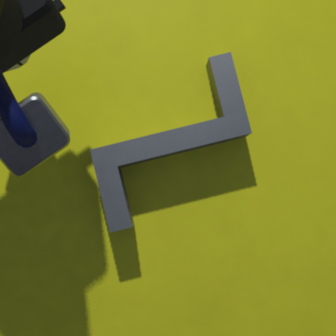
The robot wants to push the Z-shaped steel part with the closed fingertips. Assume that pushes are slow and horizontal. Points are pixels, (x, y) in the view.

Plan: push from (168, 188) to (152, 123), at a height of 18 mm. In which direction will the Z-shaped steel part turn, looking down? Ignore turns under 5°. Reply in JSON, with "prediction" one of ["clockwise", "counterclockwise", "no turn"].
{"prediction": "clockwise"}

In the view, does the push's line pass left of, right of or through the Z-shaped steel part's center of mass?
Left of it

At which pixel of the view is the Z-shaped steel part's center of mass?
(170, 143)

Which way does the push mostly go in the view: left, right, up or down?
up
